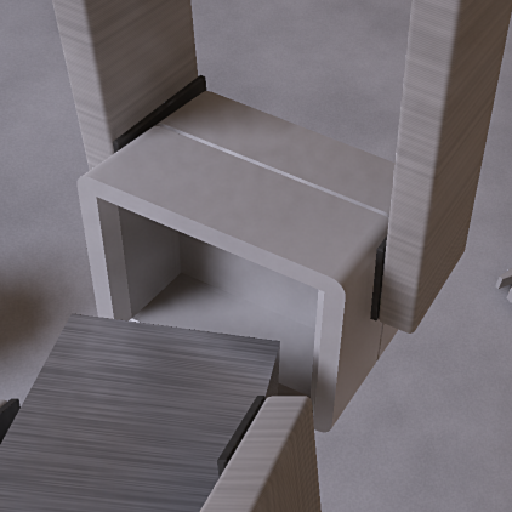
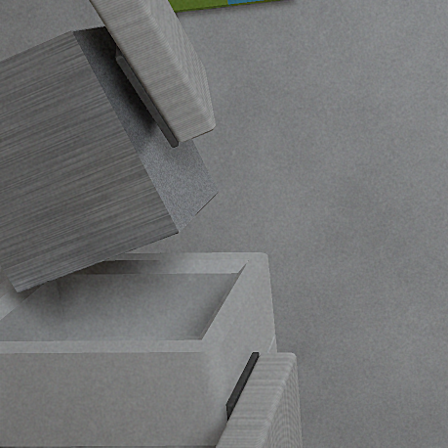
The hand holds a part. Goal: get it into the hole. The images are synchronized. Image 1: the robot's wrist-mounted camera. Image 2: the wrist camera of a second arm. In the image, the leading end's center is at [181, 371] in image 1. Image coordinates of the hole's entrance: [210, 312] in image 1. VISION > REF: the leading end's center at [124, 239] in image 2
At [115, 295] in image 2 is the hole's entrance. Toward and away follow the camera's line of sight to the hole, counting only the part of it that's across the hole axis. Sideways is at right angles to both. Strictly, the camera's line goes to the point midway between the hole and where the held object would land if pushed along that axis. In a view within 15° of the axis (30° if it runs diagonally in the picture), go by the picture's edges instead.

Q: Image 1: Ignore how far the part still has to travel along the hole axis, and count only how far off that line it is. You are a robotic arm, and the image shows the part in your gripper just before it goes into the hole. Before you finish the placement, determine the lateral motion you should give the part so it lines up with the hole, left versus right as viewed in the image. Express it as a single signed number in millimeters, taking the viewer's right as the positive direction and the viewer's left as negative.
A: -3 mm
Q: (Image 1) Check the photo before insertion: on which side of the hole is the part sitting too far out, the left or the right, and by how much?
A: The right, 3 mm
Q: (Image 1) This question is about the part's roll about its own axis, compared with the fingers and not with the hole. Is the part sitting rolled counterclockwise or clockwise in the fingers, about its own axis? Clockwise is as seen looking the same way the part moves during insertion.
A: clockwise
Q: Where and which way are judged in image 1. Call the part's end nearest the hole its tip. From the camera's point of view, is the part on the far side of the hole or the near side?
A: The far side
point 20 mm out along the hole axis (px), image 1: [125, 400]
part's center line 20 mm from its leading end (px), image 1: [139, 481]
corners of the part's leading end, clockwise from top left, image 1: [72, 312], [280, 340], [276, 422], [88, 399]
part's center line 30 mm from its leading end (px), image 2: [35, 80]
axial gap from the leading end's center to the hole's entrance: 8 mm
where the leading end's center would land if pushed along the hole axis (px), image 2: [131, 278]
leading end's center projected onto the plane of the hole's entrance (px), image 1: [210, 339]
